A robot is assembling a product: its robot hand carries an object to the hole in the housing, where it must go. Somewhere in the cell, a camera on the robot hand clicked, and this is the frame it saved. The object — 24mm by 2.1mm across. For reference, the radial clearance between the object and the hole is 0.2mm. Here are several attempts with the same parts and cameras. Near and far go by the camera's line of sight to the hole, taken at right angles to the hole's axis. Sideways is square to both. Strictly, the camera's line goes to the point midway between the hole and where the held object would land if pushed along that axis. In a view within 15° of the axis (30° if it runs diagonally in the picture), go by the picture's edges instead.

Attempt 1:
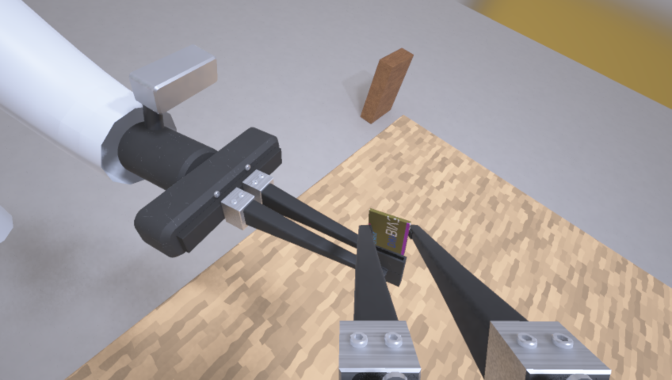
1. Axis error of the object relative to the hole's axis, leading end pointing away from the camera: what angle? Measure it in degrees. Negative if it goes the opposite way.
4
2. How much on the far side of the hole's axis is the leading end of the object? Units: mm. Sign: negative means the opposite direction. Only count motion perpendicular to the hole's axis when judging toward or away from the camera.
0.0
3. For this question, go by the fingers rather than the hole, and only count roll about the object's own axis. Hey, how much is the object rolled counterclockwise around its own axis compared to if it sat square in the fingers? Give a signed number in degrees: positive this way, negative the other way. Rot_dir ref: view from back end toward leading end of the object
-25
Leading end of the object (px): x=385, y=247
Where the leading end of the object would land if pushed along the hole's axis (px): x=385, y=251

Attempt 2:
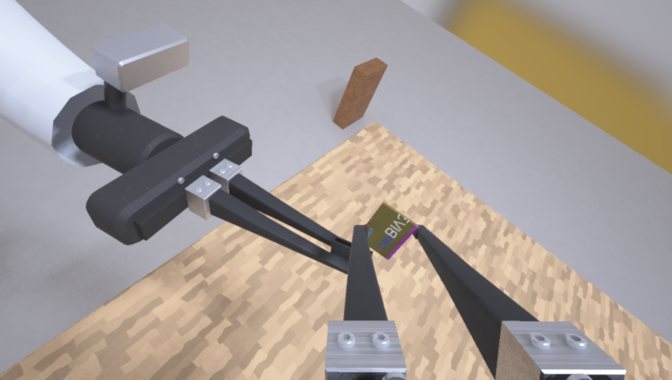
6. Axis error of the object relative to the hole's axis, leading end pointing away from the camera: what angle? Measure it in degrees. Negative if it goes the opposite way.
-8
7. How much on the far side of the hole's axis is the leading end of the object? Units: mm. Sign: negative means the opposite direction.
-2.5
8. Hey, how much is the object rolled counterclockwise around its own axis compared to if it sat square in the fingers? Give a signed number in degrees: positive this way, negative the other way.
-23
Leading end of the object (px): x=372, y=248
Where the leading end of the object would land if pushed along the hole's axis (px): x=370, y=253

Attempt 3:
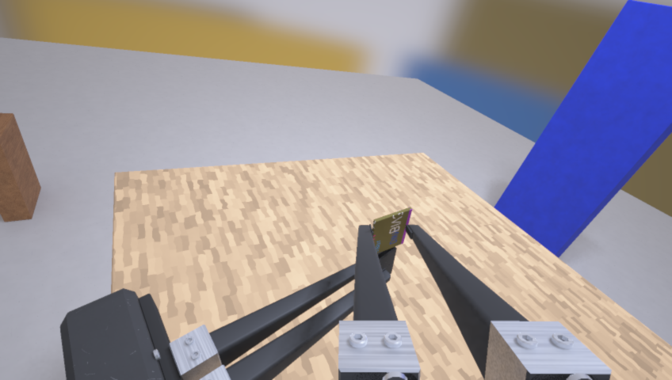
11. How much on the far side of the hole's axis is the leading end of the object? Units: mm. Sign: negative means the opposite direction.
5.2
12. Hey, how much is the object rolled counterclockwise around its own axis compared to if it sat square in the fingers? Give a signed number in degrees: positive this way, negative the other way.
25
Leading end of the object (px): x=386, y=248
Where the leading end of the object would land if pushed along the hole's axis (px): x=385, y=251

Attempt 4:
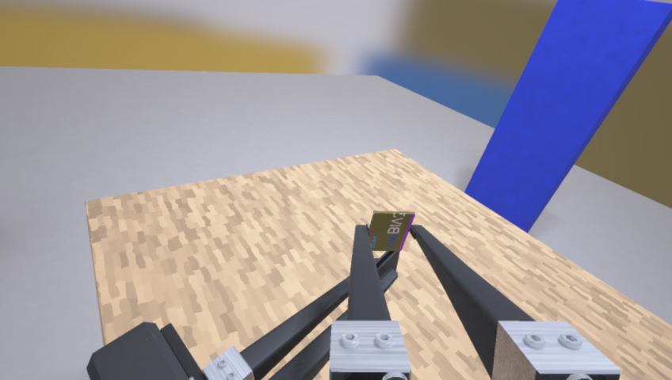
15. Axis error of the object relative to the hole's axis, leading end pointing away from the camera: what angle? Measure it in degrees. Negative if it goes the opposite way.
-6
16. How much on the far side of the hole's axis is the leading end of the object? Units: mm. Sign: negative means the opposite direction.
-4.2
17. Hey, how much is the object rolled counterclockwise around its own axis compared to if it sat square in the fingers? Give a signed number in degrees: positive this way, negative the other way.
6
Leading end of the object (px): x=382, y=249
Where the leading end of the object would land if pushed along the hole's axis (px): x=380, y=261

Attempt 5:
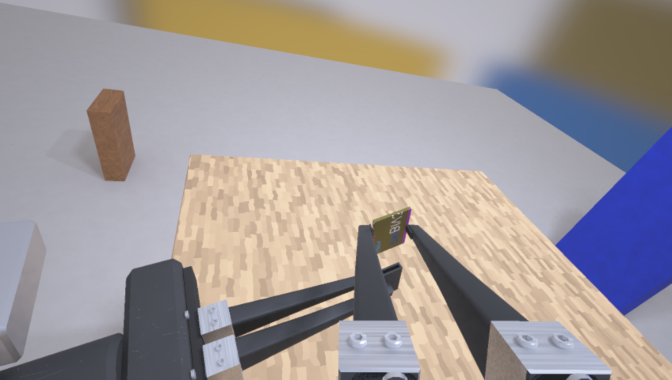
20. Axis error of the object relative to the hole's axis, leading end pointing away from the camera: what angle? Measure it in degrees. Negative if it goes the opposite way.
0
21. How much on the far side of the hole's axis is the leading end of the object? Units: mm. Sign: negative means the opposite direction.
0.2
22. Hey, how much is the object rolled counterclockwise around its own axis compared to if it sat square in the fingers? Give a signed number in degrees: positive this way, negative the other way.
25
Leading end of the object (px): x=387, y=248
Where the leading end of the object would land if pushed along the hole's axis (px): x=383, y=271

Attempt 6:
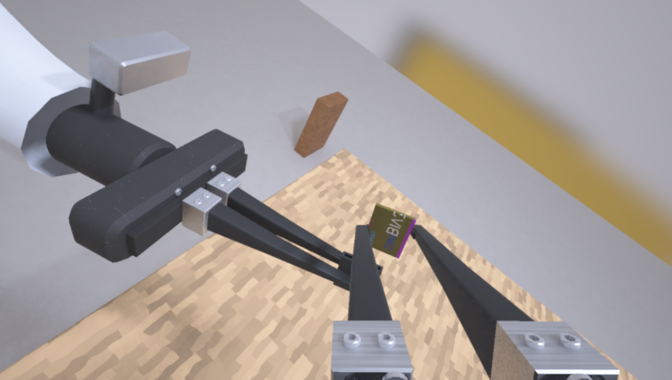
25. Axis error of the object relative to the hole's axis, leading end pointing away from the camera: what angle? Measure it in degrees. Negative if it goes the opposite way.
0
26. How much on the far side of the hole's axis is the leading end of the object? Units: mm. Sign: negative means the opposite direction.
4.4
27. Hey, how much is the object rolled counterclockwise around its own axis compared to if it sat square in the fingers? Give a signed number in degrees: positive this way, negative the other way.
-21
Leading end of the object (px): x=380, y=250
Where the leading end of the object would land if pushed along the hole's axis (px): x=376, y=261

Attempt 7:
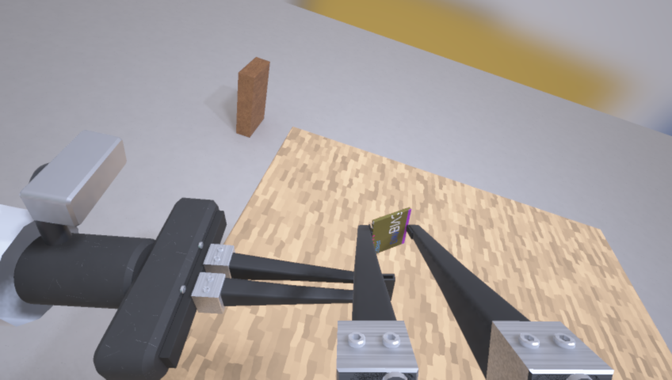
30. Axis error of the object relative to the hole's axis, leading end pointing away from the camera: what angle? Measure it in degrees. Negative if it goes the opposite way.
0
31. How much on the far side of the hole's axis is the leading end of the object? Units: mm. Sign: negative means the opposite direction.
3.4
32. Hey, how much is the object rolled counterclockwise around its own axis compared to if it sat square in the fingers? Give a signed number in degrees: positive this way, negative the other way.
24
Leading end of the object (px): x=386, y=248
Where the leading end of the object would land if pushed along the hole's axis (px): x=383, y=273

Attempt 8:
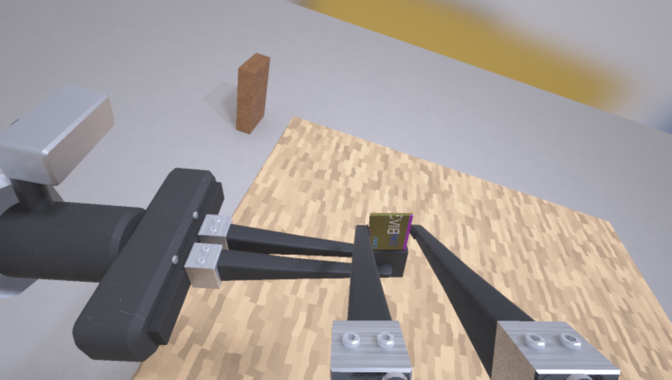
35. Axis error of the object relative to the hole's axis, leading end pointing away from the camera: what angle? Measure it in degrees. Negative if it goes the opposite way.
0
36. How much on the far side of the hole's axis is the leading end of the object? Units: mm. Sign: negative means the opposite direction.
0.0
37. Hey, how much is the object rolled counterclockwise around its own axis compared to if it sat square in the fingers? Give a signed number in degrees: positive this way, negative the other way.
0
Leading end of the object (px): x=386, y=248
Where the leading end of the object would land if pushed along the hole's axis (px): x=386, y=248
